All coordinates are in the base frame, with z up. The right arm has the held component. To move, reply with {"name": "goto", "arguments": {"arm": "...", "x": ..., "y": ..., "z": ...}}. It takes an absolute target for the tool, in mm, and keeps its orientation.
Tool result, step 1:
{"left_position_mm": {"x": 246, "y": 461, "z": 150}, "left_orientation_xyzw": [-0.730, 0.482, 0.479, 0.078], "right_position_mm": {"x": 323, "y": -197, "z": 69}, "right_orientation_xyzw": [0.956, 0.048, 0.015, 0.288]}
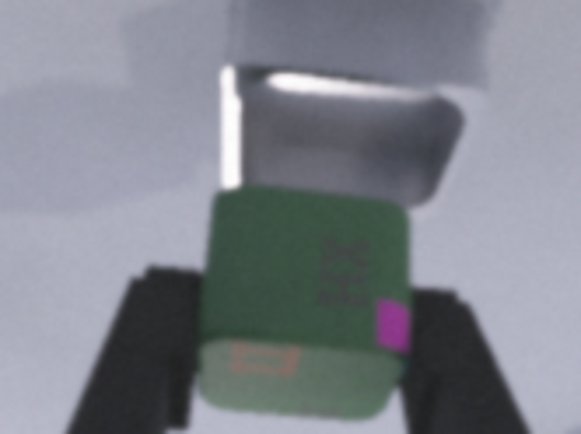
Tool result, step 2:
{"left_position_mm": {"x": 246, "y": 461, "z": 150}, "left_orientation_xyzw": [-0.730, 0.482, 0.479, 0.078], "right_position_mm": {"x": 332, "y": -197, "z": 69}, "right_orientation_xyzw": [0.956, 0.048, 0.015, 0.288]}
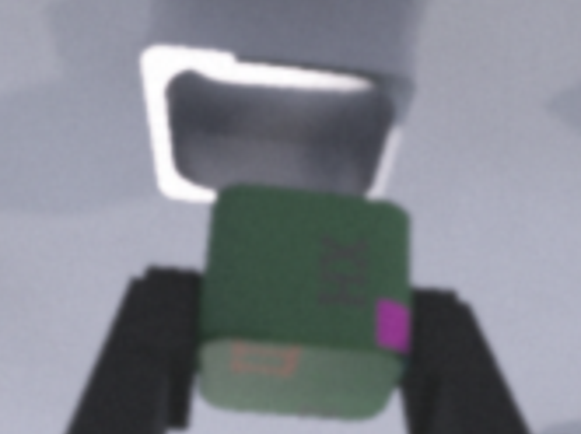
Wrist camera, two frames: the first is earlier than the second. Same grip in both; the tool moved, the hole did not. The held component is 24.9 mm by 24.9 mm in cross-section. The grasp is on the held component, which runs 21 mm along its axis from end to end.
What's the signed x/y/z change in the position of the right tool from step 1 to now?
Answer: {"x": 9, "y": 0, "z": 0}

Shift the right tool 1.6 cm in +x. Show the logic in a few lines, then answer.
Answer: Now at {"x": 332, "y": -197, "z": 69}
Move by {"x": 16, "y": 0, "z": 0}
x: 332 + 16 = 348
y: -197 + 0 = -197
z: 69 + 0 = 69
Final answer: {"name": "goto", "arguments": {"arm": "right", "x": 348, "y": -197, "z": 69}}
